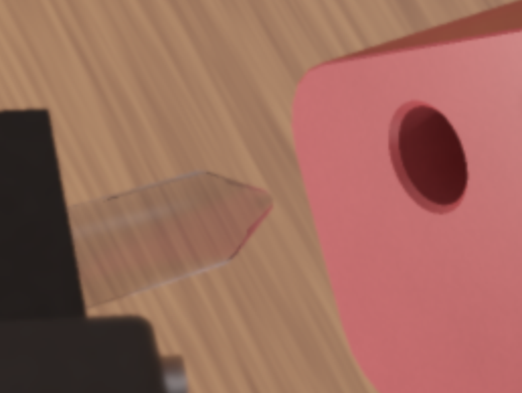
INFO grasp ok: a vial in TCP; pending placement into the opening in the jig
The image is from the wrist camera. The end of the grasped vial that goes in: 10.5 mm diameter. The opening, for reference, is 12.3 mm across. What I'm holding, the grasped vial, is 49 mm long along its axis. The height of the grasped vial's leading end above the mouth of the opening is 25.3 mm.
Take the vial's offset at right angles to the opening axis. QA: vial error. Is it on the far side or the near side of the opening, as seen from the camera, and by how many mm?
Near side, 3 mm
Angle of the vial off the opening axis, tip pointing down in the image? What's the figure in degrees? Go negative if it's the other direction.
2
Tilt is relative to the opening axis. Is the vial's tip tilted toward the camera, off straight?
No.
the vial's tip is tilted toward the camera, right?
no
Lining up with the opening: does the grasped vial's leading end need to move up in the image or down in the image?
Down
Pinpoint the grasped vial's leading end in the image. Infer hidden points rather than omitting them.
[264, 201]
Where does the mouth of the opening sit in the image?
[427, 157]
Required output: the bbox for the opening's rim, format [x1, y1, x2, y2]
[392, 107, 462, 207]
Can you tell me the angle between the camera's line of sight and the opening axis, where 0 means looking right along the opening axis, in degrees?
53
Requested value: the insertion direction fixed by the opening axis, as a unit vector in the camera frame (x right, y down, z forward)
[0.86, -0.28, 0.42]
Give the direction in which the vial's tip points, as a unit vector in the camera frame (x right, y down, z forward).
[0.73, -0.20, 0.65]
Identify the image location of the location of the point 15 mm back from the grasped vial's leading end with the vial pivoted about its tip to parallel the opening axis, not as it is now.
[151, 241]
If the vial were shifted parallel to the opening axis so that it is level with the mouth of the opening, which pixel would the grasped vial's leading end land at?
[439, 139]
